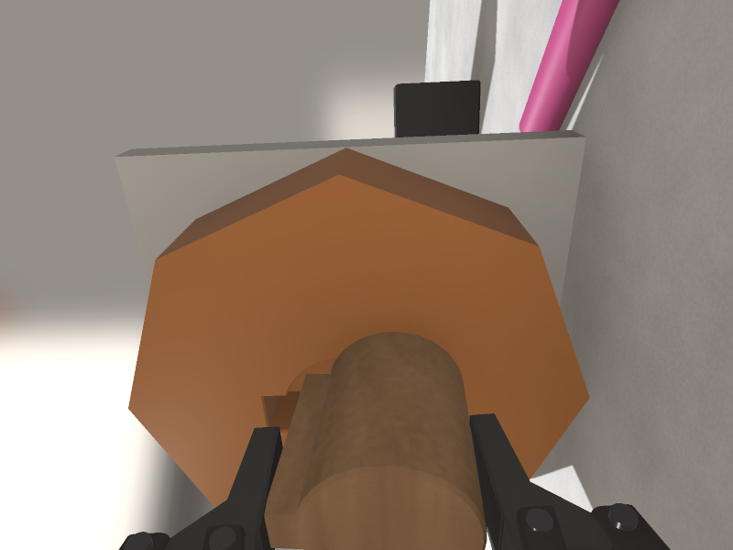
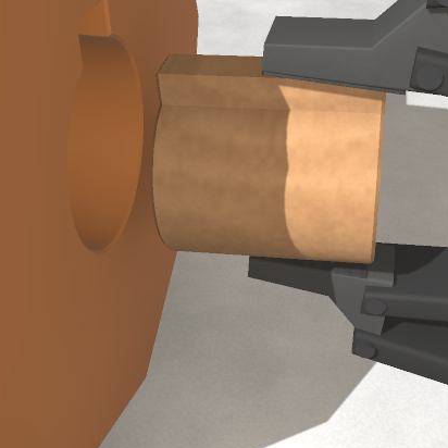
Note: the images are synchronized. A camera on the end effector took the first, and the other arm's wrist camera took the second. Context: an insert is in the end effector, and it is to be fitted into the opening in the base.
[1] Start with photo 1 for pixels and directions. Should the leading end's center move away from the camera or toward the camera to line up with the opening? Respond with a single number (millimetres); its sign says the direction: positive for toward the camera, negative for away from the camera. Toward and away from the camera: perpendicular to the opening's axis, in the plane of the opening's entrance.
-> -17
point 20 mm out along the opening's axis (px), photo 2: (210, 157)
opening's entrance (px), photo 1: (351, 412)
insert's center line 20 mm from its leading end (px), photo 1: (393, 440)
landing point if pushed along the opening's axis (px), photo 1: (394, 369)
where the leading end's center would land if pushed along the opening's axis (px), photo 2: (140, 163)
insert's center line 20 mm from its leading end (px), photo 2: (262, 172)
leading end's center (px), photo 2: (175, 167)

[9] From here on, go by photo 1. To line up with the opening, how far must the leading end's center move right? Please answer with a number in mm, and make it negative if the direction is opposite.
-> -13
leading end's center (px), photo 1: (395, 387)
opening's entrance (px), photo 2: (110, 146)
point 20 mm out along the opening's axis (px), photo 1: (348, 463)

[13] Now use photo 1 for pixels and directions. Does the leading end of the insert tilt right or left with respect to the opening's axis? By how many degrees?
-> 3.7 degrees right

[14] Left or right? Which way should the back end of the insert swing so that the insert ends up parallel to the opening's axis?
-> right
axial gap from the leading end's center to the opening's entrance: 8 mm
